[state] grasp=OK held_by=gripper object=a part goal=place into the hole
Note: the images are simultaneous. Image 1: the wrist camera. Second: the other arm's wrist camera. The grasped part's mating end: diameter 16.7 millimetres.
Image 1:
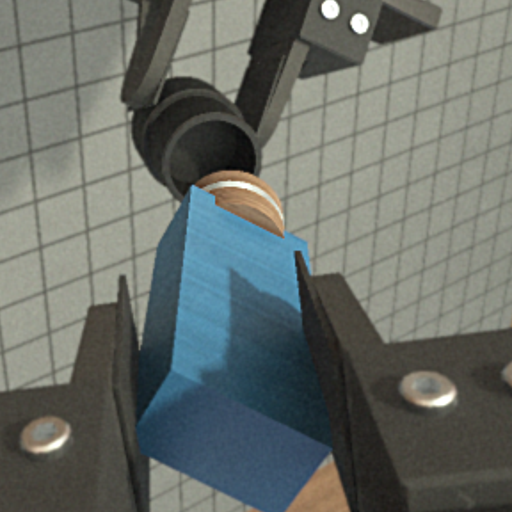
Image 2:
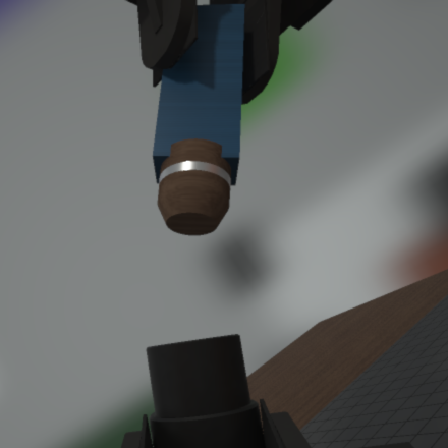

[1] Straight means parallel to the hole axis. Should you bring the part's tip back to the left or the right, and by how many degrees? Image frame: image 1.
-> The left, 16°
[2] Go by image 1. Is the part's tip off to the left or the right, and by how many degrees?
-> The right, 16°
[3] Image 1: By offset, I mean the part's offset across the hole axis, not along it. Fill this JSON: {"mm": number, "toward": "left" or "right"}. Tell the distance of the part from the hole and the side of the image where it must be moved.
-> {"mm": 3.7, "toward": "right"}
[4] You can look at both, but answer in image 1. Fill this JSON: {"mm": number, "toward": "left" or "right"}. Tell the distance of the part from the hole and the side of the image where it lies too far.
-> {"mm": 3.7, "toward": "left"}
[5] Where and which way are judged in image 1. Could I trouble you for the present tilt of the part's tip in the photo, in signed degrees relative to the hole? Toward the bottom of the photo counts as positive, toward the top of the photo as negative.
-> -5°
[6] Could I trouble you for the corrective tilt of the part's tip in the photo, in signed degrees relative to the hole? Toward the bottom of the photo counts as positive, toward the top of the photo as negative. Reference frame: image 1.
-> +5°
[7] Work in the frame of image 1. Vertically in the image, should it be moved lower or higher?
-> Lower
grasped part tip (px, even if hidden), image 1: [231, 203]
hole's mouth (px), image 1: [212, 163]
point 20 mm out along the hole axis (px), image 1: [242, 197]
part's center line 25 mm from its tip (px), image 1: [230, 280]
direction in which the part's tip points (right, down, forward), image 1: [0.15, -0.33, 0.93]
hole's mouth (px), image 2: [192, 340]
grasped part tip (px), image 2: [191, 224]
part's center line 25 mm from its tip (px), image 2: [198, 131]
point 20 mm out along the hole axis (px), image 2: [178, 253]
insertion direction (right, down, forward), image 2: [0.14, 0.99, -0.10]
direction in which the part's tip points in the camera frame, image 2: [-0.10, 0.96, -0.28]
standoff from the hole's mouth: 26.2 mm
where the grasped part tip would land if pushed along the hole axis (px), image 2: [209, 338]
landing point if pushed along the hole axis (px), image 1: [195, 158]
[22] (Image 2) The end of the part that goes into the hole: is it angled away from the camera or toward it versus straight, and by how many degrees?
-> Toward the camera, 12°
